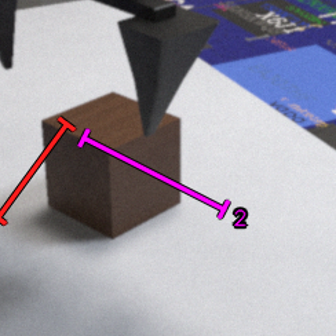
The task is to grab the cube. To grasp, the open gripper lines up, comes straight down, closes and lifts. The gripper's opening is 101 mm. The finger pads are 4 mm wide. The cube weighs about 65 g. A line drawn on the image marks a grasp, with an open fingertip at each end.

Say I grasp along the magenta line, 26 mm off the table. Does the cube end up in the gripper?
Yes
